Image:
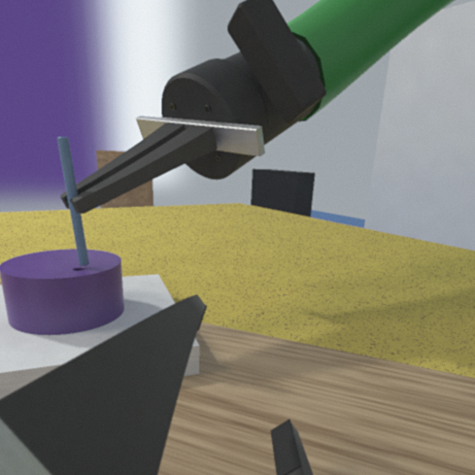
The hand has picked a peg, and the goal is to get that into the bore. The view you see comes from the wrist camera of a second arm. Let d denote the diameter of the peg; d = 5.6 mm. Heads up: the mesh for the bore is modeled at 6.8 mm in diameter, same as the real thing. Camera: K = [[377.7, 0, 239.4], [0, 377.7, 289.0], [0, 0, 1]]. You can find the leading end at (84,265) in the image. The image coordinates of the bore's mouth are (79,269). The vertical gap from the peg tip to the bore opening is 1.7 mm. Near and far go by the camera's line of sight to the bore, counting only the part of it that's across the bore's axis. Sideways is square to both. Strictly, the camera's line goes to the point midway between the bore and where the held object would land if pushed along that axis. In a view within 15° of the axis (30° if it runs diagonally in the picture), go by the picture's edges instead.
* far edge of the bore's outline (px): (78,267)
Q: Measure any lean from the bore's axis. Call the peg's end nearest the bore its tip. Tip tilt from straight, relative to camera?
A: 5° toward the camera.
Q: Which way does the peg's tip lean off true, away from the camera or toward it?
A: Toward
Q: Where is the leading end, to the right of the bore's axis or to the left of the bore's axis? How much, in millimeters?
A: right, 3.1 mm
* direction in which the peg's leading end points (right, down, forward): [0.05, 0.96, 0.28]
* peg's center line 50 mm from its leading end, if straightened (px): (75,177)
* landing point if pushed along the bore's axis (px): (84,267)
